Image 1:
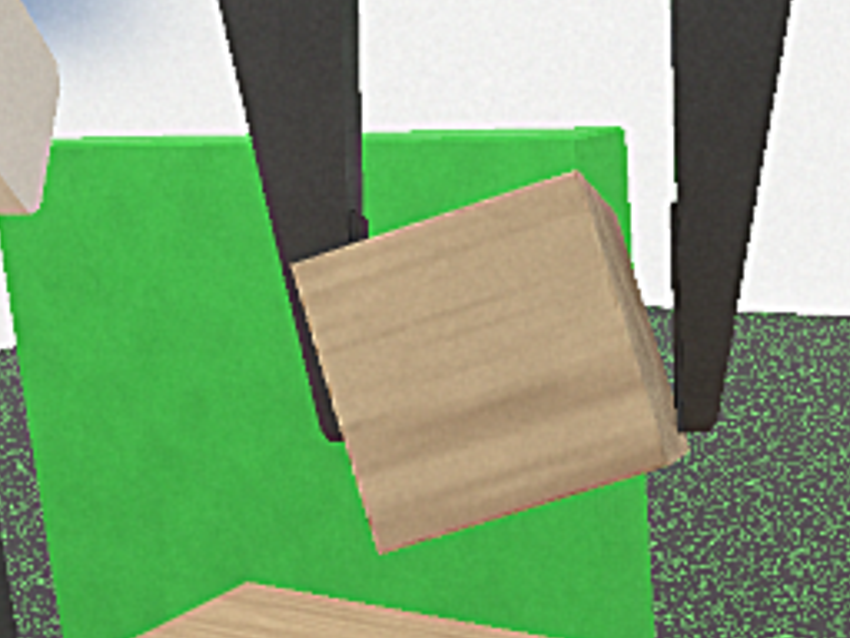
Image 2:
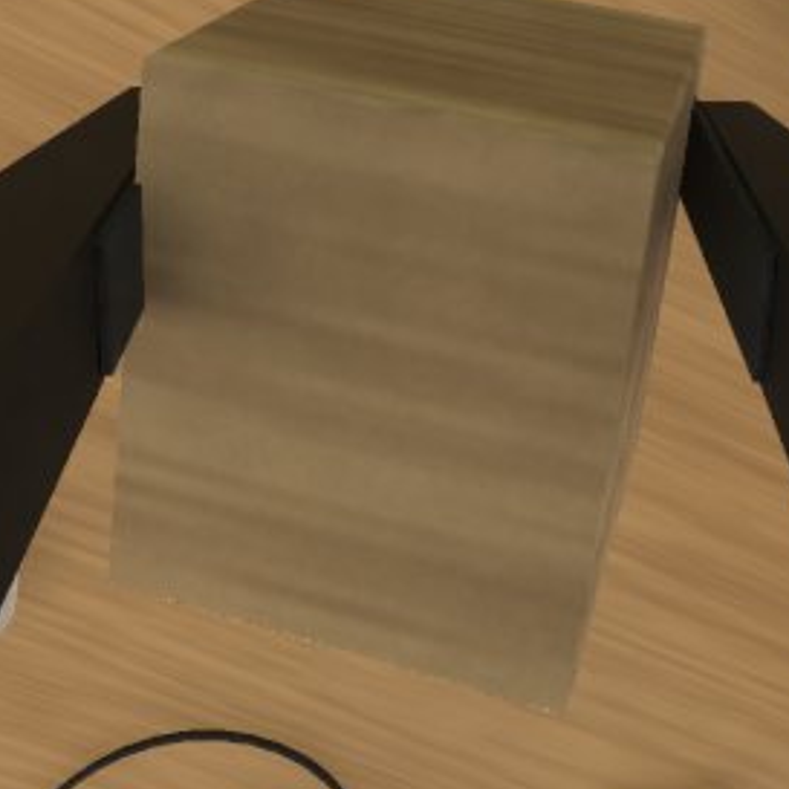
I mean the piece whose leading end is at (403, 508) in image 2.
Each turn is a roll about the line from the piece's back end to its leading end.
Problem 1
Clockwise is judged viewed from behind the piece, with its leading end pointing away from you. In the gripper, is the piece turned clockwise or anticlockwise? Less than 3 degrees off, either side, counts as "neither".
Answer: clockwise
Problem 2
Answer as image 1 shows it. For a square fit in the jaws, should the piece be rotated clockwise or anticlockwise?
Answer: clockwise
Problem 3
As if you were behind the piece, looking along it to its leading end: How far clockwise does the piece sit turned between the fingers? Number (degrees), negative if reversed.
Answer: 16
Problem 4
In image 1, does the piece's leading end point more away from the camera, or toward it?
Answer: toward
